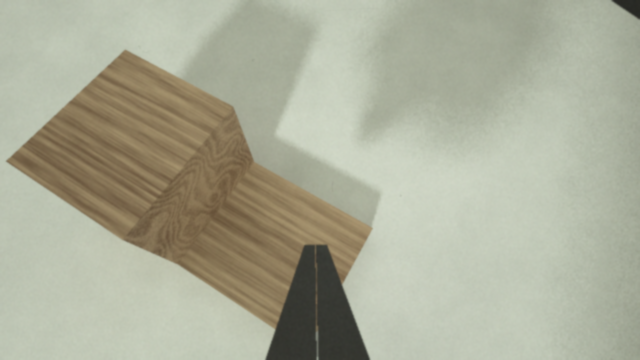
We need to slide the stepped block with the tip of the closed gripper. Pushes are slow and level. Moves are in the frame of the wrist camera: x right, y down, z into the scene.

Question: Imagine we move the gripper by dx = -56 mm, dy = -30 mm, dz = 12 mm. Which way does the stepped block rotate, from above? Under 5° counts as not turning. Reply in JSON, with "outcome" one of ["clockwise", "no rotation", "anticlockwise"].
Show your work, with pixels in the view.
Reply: The push goes from (315, 252) to (171, 167).
In the view, it goes mostly left.
The center of mass is at (187, 187). Projected to the push's height, it's at (168, 166).
The push's line passes through the center of mass.
Pushing left, through the center of mass, slides it with almost no turn.
Answer: {"outcome": "no rotation"}
